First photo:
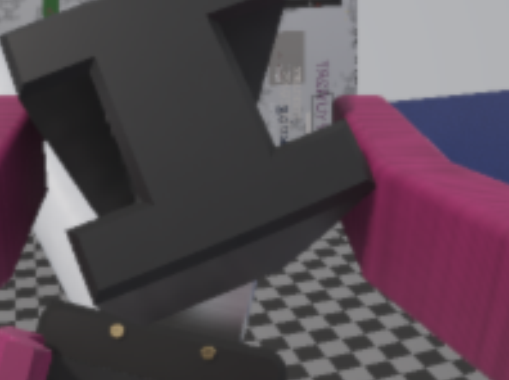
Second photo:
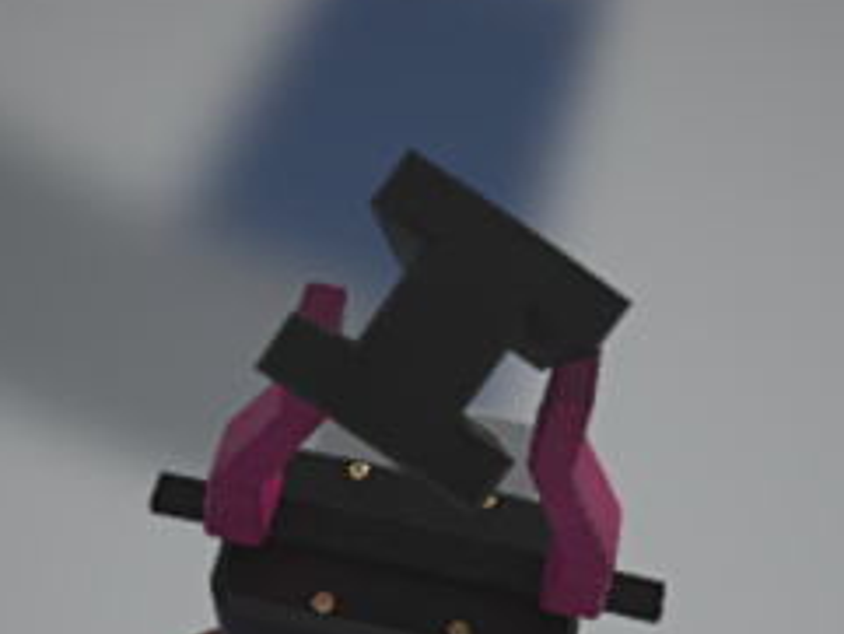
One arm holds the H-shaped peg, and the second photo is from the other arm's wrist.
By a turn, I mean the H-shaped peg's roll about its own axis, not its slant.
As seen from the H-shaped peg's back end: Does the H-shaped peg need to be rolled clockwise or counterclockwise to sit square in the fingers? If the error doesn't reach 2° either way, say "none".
Clockwise
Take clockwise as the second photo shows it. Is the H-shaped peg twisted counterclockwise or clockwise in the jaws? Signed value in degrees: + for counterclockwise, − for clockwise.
-22.3
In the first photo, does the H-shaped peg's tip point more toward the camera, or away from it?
Away
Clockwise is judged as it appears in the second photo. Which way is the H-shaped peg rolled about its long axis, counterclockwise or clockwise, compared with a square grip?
Clockwise
